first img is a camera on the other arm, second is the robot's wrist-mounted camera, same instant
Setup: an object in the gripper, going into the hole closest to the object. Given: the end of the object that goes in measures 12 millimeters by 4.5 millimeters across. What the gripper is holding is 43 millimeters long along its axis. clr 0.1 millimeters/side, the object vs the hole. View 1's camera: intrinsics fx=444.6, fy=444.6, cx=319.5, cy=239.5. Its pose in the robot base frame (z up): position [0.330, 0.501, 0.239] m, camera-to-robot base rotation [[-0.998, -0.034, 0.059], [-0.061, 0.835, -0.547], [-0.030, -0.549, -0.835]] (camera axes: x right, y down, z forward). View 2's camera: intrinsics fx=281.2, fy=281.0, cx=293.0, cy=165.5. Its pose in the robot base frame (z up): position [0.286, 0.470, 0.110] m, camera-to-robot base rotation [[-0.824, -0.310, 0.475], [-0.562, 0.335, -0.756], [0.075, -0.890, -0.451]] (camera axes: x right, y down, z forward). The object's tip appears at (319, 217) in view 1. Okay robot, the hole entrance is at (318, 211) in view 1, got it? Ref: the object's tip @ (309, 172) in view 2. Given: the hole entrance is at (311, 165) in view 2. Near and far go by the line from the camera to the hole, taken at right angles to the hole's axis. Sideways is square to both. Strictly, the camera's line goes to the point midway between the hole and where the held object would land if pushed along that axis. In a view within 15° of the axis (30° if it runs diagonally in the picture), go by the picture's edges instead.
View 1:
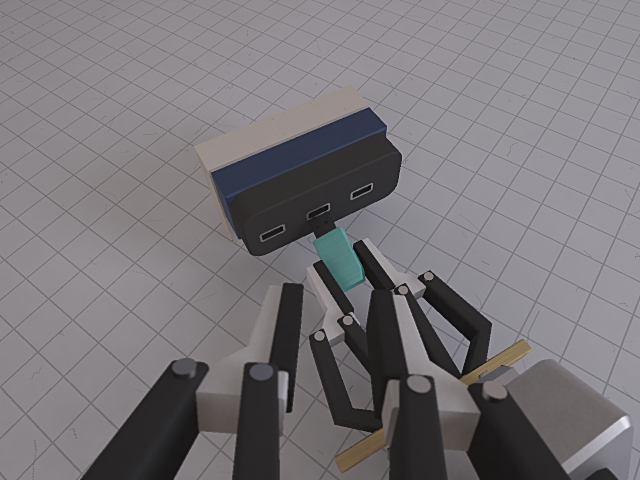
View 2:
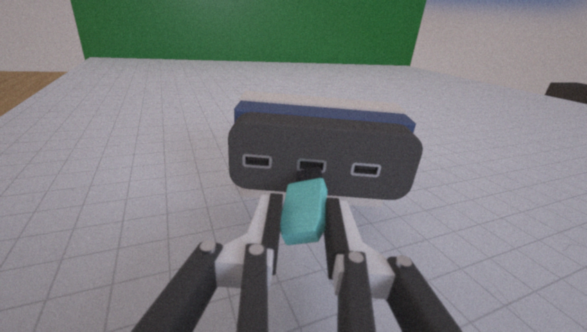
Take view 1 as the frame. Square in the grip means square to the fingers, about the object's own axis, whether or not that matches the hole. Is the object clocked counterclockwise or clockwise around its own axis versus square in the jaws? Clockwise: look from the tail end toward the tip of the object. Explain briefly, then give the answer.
Across its tip, its midline runs from (309, 222) to (328, 211)
Square in the fingers, that would run from (308, 221) to (329, 213)
So it's rolled about 23° counterclockwise
Answer: counterclockwise
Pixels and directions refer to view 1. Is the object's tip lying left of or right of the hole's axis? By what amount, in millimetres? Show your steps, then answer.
Tip at (319, 217), hole at (318, 211)
Gap along the axis ≈ 1.6 mm
Pushed straight in, it lands at (317, 215)
Its miss has a component of 2.9 px left
Scale that way ≈ 1.84 px/mm
Offset = 2.9 / 1.84 = 1.6 mm
Answer: left, 1.6 mm
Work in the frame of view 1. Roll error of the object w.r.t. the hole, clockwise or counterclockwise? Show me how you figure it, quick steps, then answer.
Across its tip, its midline runs from (309, 222) to (328, 211)
Matched to the hole, that would run from (308, 221) to (329, 213)
So it's rolled about 23° counterclockwise
Answer: counterclockwise
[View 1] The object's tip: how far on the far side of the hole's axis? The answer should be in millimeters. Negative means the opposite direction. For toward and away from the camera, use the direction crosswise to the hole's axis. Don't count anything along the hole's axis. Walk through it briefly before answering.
View 1: tip at (319, 217), hole at (318, 211)
View 2: tip at (309, 172), hole at (311, 165)
Let g be the gap along the axis, d the offset away from view 1's camera, and s the offset to the right in view 1
s ≈ -1.6 mm
In view 1 it looks 2.7 mm out along the axis: 0.84 g + 0.54 d = 2.7
In view 2 it looks 3.1 mm out along the axis: 0.45 g + 0.88 d - 0.14 s = 3.1
Solving: g = 1.7 mm, d = 2.4 mm
Answer: 2.4
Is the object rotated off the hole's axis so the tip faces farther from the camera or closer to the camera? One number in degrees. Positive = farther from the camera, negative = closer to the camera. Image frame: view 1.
-7
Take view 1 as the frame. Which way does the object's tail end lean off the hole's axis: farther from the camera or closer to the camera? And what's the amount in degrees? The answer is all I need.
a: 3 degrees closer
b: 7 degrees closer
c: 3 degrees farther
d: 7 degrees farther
d
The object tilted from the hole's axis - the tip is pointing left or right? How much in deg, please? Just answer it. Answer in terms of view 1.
right, 8 degrees
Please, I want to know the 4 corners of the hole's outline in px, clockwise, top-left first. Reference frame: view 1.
(308, 213), (328, 204), (328, 209), (308, 218)
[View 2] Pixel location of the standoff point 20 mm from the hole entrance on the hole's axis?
(312, 186)
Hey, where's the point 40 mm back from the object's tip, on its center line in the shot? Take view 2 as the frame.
(300, 232)
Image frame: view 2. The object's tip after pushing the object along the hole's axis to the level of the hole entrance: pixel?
(309, 170)
